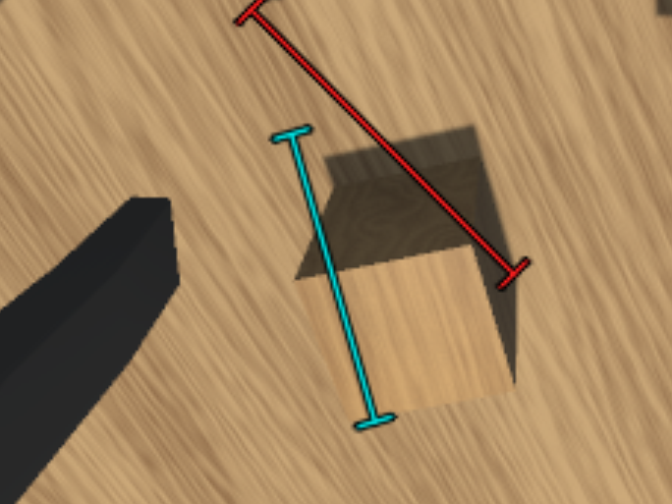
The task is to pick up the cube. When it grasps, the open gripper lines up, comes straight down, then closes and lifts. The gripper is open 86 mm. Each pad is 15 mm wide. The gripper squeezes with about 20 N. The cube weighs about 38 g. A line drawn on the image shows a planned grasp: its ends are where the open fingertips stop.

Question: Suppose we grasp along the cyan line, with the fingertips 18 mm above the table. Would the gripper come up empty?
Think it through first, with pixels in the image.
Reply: Open fingertips: (291, 134) and (374, 421)
Way in: clear.
The fingers overlap it by 22 mm from their tips.
Width at the pads: 39 mm
Once gripped, the pads press on it head-on.
Weight: about 38 g
Center of mass: (418, 282), 19 mm horizontally from the middle of where it's gripped
The pads can hold that.
Answer: No.
